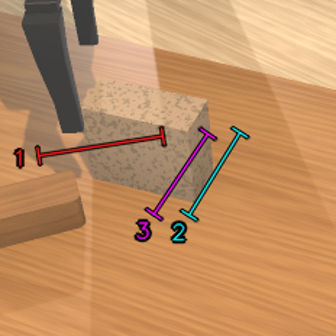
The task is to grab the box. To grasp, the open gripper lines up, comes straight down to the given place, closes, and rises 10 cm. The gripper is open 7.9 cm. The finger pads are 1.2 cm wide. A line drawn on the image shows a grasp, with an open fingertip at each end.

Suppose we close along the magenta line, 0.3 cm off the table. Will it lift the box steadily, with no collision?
Yes.
